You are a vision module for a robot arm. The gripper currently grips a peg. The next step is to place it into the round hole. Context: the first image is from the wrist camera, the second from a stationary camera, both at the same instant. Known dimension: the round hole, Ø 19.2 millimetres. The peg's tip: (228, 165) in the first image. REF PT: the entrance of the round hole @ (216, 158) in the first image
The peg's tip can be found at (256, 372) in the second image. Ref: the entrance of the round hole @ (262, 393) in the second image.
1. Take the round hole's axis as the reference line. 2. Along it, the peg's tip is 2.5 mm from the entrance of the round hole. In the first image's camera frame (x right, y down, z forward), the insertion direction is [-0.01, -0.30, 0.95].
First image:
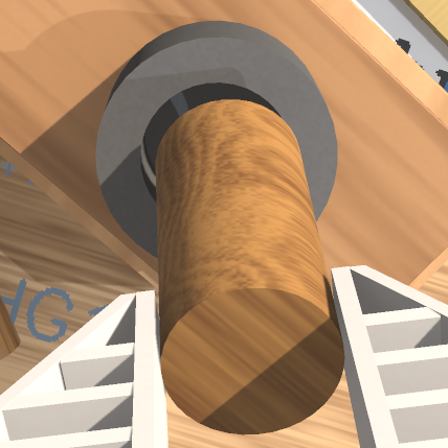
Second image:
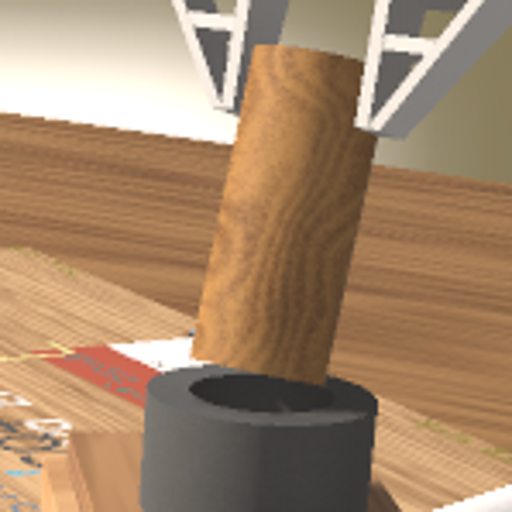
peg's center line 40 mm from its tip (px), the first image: (252, 361)
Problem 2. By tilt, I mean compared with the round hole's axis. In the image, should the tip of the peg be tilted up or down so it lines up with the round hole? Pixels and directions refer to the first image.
down
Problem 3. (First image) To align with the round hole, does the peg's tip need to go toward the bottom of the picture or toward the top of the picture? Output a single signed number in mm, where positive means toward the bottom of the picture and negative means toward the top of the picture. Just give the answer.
-0.3
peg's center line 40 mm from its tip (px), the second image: (321, 64)
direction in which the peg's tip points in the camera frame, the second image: [-0.20, 0.97, 0.15]
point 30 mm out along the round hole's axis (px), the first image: (220, 225)
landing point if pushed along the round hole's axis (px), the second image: (255, 390)
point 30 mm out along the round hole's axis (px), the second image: (282, 162)
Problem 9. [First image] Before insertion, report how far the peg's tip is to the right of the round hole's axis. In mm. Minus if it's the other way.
1.4
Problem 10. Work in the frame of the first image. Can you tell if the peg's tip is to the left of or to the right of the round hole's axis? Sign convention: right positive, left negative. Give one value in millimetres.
1.4
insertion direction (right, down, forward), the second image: [-0.05, 0.93, 0.37]
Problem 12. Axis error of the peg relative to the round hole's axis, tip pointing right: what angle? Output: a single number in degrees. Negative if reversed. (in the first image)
-2
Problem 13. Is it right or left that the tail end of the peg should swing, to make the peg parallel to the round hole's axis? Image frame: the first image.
left
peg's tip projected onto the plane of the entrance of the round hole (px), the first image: (227, 160)
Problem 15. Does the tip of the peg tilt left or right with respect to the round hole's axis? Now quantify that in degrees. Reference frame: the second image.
left, 7°
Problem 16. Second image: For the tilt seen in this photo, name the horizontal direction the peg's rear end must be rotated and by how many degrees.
Left, 7°
